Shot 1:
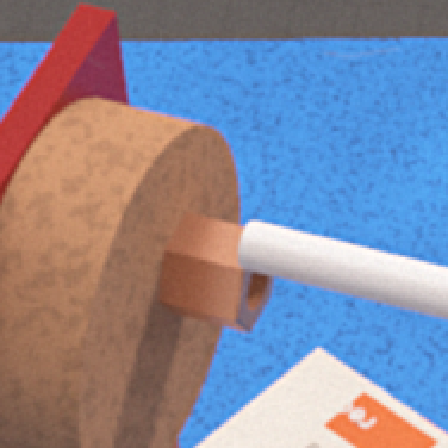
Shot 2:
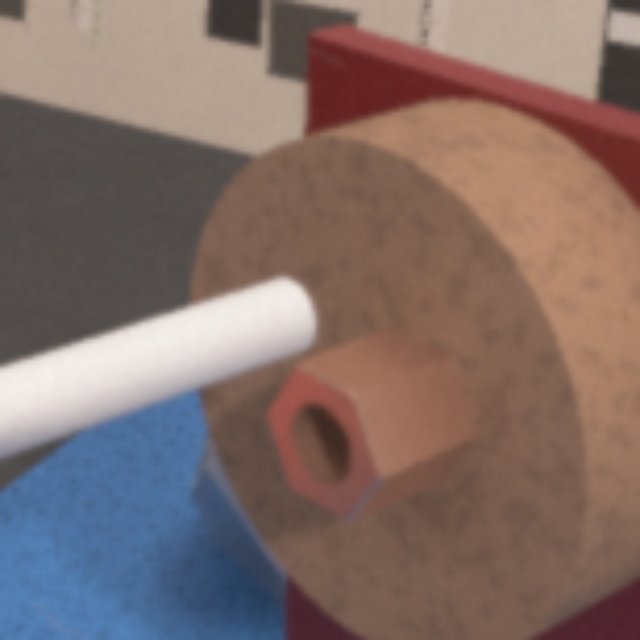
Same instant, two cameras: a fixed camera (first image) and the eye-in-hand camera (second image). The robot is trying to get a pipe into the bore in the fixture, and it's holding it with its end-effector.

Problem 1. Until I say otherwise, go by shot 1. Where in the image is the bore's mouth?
(258, 283)
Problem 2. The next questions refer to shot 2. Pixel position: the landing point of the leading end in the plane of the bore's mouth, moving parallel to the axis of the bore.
(298, 312)
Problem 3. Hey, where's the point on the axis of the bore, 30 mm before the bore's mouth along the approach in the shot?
(83, 545)
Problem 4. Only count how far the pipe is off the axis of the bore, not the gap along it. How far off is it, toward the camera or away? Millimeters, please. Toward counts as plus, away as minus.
+5 mm
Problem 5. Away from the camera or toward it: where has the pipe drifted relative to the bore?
Toward it
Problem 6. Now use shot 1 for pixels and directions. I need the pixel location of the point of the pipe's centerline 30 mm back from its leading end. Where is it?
(426, 289)
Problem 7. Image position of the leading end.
(248, 244)
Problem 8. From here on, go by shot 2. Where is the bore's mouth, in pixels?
(321, 444)
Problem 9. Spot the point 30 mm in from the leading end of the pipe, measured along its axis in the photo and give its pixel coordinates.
(40, 399)
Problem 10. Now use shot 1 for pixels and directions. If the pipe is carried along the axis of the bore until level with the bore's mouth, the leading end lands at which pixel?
(241, 243)
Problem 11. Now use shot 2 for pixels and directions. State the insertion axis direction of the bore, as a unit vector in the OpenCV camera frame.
[0.79, -0.28, 0.55]
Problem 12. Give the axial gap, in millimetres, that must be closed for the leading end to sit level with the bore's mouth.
1 mm
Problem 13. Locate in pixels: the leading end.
(289, 315)
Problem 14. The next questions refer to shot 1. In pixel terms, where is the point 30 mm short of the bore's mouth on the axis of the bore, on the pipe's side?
(433, 327)
